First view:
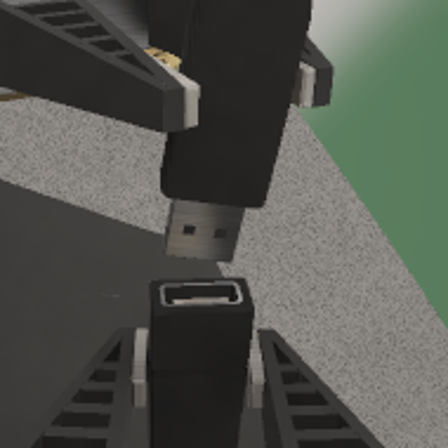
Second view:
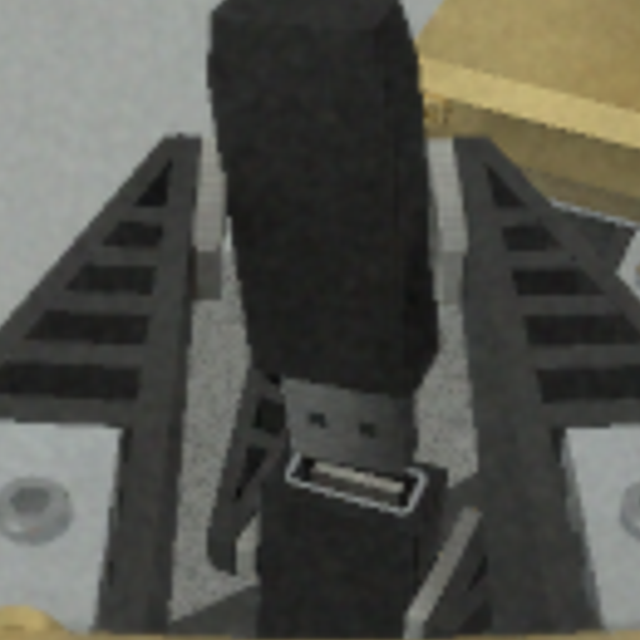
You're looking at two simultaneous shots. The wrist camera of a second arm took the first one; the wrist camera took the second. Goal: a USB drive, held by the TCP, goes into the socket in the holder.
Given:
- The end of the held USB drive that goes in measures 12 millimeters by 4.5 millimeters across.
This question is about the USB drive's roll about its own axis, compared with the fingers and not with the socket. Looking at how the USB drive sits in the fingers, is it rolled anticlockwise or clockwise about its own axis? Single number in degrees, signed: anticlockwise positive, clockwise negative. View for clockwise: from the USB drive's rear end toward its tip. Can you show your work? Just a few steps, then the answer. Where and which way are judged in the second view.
Across its tip, its midline runs from (300, 440) to (412, 463)
Square in the fingers, that would run from (295, 457) to (415, 446)
So it's rolled about 24° clockwise
Final answer: -24
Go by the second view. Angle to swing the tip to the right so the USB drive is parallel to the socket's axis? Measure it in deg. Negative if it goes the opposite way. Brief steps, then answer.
Tip at (355, 451)
50 mm back along its center line: (304, 6)
If it were straight, that would be at (384, 21)
The difference has a component of 80.9 px to the left
At about 12.17 px/mm, that's 80.9 / 12.17 = 6.6 mm
Its rear end leans asin(6.6 / 50) = 8° that way, so its tip points to the right
Final answer: -8
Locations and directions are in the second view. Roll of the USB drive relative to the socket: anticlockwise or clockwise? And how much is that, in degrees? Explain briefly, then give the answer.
Across its tip, its midline runs from (300, 440) to (412, 463)
Matched to the socket, that would run from (299, 442) to (412, 461)
So it's rolled about 3° clockwise
Final answer: Clockwise, 3°
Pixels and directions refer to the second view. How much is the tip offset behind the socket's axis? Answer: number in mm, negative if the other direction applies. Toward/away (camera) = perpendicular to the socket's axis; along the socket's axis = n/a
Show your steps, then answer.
The second view: tip at (355, 451), socket at (355, 477)
The first view: tip at (197, 252), socket at (200, 294)
Let g be the gap along the axis, d the offset away from the second view's camera, and s the offset to the right in the second view
s ≈ -0.2 mm
In the second view it looks 2.6 mm out along the axis: 0.68 g + 0.74 d = 2.6
In the first view it looks 7.0 mm out along the axis: 0.81 g - 0.53 d - 0.25 s = 7.0
Solving: g = 6.8 mm, d = -2.7 mm
Final answer: -2.7
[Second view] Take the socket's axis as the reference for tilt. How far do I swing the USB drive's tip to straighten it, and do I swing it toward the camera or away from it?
3°, away from the camera
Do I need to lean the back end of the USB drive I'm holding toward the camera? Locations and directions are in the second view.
Yes.
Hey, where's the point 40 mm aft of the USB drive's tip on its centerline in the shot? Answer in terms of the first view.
(246, 27)
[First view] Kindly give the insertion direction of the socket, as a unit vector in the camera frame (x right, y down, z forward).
[-0.02, 0.89, 0.45]
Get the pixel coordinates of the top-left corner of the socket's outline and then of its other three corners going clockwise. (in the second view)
(307, 445), (421, 476), (405, 510), (289, 478)
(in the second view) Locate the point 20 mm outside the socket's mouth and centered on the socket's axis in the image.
(366, 338)
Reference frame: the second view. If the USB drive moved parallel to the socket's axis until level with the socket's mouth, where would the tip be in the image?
(351, 496)
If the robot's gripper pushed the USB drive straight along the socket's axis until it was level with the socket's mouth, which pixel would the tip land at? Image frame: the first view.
(195, 285)
